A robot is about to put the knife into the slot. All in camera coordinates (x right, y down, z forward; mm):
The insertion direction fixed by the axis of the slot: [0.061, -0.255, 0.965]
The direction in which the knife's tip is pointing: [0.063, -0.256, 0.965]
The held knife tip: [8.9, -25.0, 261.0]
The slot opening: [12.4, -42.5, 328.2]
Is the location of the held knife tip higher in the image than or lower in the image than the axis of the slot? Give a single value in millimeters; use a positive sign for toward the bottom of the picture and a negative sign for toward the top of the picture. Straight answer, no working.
-0.3
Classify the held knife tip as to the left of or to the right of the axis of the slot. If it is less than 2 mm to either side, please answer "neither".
neither
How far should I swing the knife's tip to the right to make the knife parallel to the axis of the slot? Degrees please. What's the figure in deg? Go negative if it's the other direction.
0
